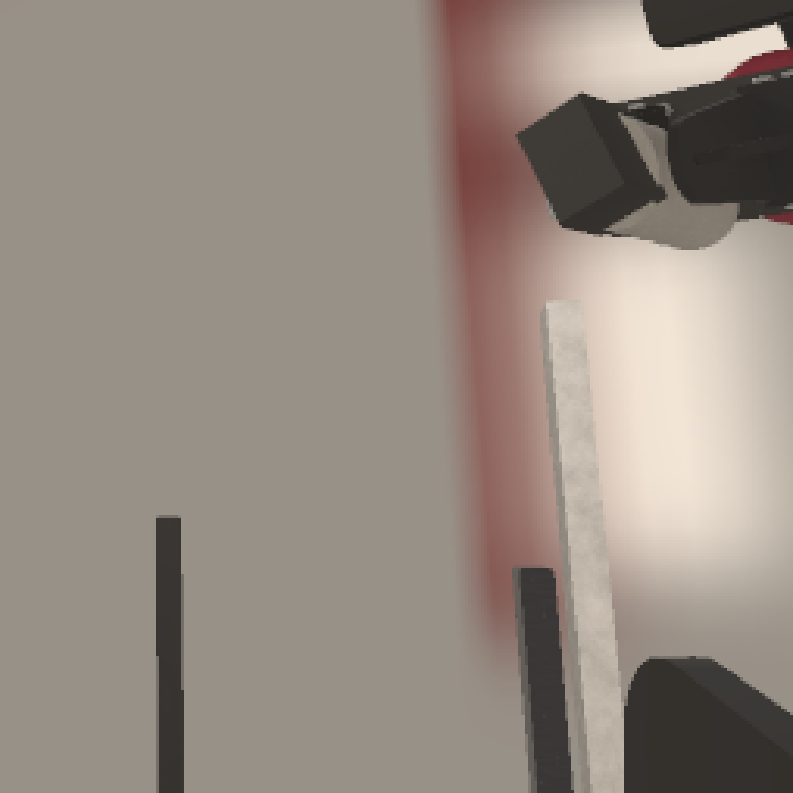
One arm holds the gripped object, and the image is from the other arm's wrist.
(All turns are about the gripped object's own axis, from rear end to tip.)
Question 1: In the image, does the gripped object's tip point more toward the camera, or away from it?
Toward
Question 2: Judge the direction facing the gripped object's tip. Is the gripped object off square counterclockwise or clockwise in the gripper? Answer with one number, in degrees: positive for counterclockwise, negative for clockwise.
21
